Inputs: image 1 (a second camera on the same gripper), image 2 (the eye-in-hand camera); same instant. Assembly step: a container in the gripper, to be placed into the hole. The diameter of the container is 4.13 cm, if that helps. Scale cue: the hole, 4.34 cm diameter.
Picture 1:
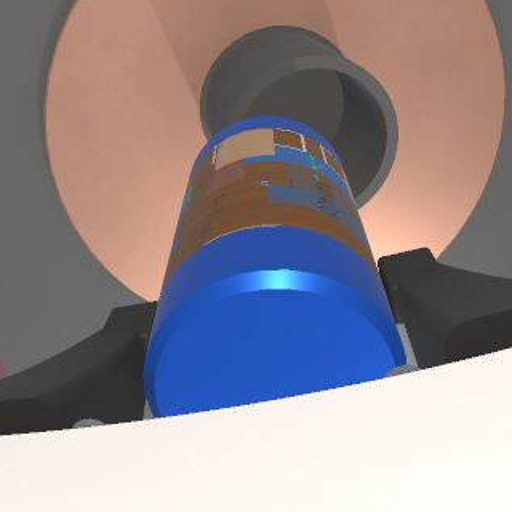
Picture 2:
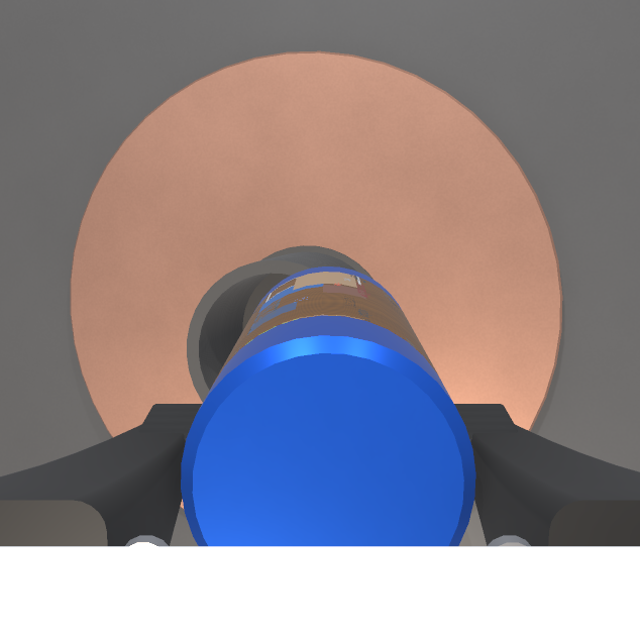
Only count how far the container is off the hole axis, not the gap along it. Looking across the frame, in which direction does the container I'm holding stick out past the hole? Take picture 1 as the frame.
To the left.
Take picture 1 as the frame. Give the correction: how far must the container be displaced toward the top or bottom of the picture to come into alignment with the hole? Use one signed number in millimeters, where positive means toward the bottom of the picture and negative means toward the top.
-7.8 mm
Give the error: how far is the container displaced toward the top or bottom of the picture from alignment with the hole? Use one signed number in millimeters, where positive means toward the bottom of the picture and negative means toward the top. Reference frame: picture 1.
+7.8 mm
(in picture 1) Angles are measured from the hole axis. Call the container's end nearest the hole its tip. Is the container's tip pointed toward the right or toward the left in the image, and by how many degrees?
Toward the right, 11°
